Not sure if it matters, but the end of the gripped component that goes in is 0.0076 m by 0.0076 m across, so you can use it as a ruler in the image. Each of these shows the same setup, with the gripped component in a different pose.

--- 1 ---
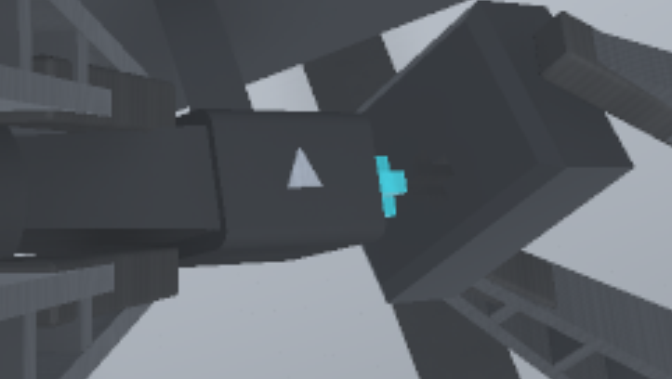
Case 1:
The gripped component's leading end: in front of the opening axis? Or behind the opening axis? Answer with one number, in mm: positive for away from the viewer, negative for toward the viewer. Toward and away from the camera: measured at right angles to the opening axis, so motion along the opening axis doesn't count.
-1.3

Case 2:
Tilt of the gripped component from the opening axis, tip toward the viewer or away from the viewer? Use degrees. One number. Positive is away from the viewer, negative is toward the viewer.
0

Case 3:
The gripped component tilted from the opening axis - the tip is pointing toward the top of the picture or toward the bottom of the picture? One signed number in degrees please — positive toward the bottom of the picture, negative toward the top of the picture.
0

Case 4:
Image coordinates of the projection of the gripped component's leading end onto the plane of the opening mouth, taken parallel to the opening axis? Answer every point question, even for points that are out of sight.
[437, 186]

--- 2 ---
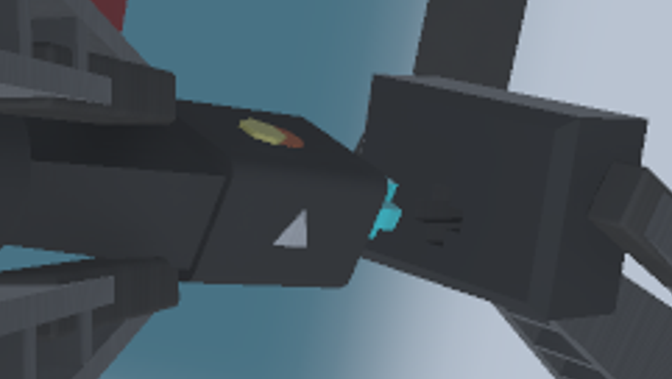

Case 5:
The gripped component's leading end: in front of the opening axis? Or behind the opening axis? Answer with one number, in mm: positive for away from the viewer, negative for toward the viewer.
0.6

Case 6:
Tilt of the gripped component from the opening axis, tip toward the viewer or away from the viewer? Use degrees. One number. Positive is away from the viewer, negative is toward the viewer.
1

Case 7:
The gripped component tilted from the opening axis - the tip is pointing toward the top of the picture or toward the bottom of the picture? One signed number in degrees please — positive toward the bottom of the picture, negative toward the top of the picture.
5

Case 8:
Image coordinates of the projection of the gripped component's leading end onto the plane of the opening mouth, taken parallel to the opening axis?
[434, 204]

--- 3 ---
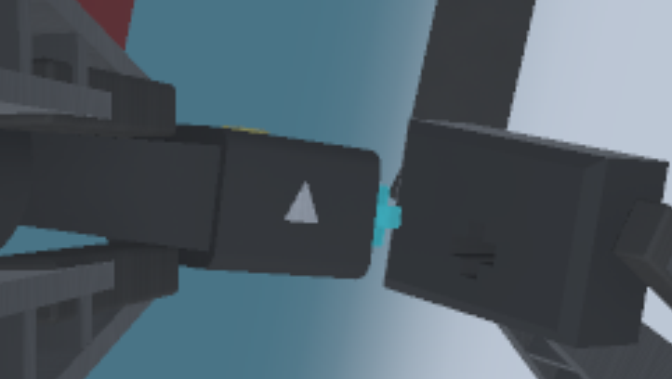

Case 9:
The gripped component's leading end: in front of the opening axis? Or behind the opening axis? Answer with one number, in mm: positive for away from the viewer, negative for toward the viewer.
-4.8

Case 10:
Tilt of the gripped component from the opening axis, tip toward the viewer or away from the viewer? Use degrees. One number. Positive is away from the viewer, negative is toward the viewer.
1

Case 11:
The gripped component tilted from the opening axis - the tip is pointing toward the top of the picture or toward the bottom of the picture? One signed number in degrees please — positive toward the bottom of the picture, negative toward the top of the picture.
3

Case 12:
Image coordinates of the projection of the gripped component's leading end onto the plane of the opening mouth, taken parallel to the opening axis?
[500, 218]

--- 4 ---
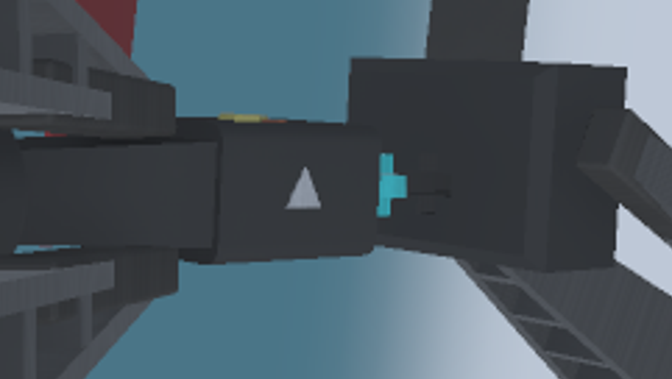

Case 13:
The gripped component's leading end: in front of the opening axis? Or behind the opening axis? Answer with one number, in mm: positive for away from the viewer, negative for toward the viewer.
0.0

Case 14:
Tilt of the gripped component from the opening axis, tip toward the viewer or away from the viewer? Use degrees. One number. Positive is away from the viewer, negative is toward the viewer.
0

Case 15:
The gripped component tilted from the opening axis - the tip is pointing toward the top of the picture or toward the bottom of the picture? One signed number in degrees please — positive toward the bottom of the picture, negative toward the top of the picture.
0

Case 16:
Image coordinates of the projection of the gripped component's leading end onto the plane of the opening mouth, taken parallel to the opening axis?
[427, 183]

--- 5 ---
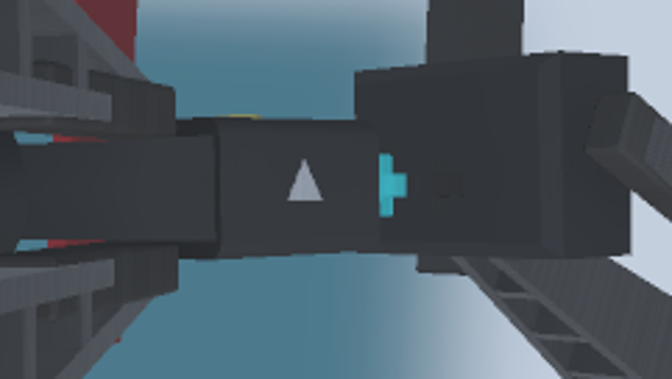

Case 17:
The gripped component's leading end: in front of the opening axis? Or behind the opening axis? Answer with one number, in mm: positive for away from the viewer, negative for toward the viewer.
0.0

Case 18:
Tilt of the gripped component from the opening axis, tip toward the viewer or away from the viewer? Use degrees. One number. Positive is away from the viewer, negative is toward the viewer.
0

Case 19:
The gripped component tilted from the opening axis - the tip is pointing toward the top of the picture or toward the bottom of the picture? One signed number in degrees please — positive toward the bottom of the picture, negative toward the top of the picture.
0

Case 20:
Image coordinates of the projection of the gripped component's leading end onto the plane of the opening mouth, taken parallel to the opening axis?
[439, 184]

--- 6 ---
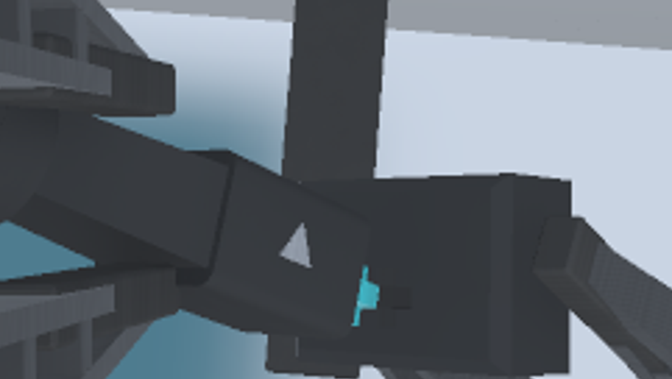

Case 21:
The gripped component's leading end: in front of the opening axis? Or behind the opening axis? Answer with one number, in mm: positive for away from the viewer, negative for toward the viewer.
-2.3

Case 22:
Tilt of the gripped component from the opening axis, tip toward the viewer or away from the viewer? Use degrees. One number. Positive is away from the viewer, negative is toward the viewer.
0

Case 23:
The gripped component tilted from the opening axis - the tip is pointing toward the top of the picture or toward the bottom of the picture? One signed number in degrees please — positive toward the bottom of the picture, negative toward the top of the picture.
14

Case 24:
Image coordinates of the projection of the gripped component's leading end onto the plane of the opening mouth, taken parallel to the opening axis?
[401, 297]

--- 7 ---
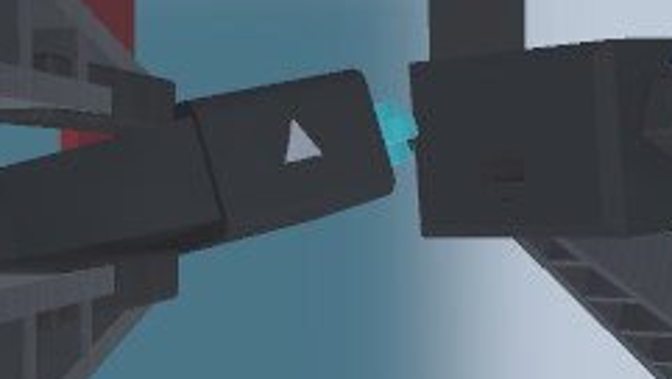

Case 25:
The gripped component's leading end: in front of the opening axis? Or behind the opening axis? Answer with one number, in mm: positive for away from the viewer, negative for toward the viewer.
-3.6

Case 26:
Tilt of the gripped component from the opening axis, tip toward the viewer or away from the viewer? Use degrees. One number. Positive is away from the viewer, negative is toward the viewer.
-4

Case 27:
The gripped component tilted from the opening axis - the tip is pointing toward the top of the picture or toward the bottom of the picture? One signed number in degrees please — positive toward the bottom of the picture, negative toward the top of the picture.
-6

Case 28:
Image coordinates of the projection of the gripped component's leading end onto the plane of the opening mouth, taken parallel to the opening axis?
[516, 122]

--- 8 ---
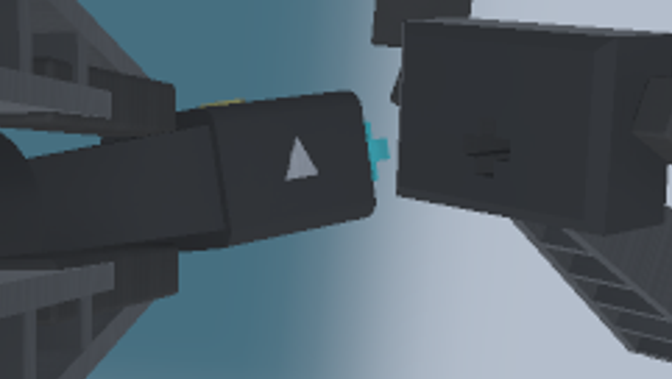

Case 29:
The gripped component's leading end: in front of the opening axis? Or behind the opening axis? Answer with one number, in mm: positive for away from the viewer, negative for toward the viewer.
2.8

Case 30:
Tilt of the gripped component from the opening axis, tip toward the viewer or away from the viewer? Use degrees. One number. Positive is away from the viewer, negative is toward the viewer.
2

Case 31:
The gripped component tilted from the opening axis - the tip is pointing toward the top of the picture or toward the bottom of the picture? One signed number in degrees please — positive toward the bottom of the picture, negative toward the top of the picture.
-2

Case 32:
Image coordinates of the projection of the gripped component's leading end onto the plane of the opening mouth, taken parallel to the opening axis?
[468, 139]
